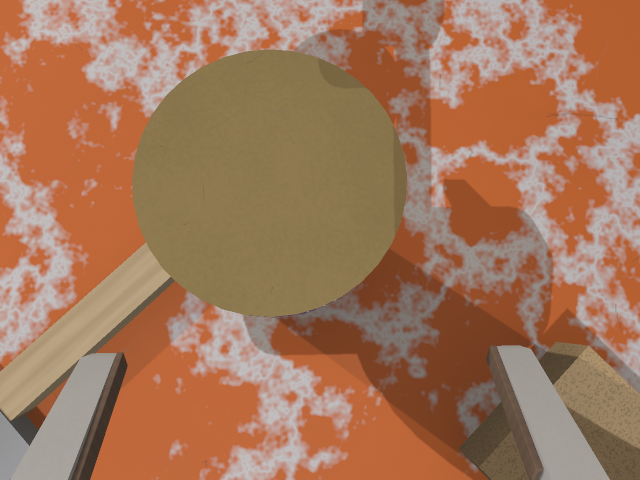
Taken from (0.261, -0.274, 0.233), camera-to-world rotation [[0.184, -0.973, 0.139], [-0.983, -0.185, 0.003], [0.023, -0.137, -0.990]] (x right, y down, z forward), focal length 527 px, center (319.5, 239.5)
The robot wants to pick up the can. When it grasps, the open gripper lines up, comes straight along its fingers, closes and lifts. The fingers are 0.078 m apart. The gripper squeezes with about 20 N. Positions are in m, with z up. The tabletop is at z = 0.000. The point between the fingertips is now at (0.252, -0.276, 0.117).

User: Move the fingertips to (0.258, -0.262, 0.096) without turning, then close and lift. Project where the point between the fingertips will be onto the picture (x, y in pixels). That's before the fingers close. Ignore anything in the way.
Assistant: (259, 315)

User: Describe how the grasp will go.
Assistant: It slips out as the fingers close.

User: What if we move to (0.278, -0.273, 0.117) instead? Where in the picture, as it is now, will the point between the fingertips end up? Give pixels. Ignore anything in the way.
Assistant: (317, 234)

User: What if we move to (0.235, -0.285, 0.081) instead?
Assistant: (329, 409)
